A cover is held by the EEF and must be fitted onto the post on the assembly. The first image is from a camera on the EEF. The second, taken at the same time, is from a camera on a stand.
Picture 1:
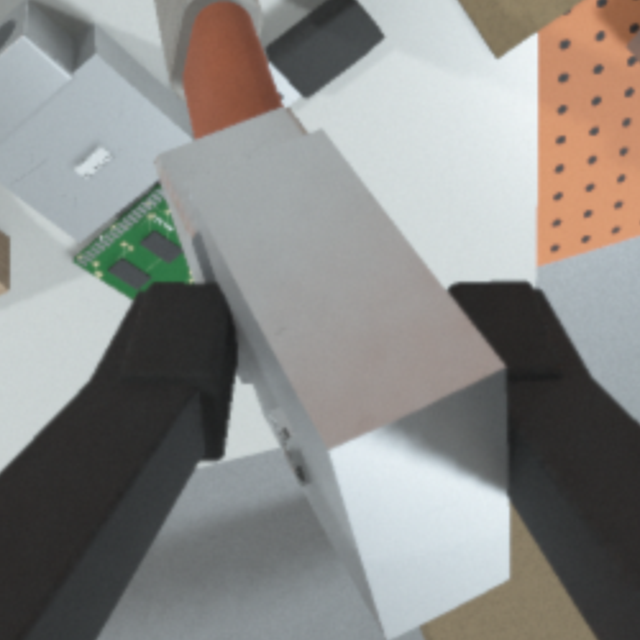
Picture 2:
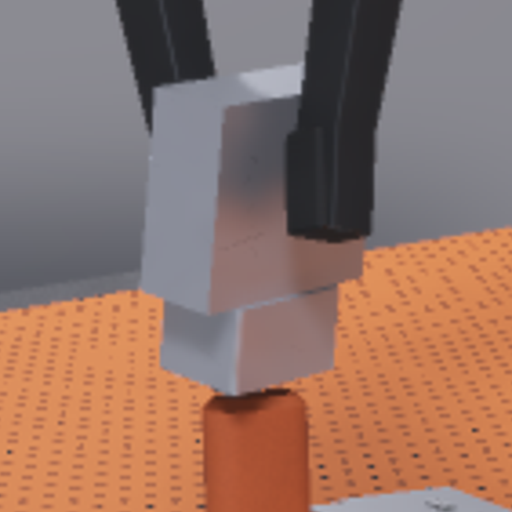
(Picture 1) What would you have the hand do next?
Tilt the cover's back end 10° left, pivoting on its leading end. Turn it 23° clockwise, as seen from its back end. Shift the cover 2.5 mm right and 1.1 mm to the far side. Then guide it straight on.
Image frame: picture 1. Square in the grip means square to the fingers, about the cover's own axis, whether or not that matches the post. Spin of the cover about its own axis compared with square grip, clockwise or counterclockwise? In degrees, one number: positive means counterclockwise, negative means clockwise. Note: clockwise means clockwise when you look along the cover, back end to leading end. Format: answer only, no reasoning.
+8
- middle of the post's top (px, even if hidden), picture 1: (257, 192)
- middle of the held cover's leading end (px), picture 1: (243, 211)
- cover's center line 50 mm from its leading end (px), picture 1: (415, 494)
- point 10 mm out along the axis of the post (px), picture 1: (271, 238)
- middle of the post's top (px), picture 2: (254, 394)
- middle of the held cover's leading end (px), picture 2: (246, 368)
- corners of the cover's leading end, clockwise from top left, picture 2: (155, 367), (257, 341), (336, 369), (234, 397)
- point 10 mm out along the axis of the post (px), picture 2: (252, 340)
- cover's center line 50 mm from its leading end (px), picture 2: (266, 108)
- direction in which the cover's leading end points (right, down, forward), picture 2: [-0.06, 0.99, 0.11]
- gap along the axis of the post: 4.4 mm
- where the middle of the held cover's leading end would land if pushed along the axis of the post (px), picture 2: (247, 391)
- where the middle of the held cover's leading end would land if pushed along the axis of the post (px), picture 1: (238, 192)
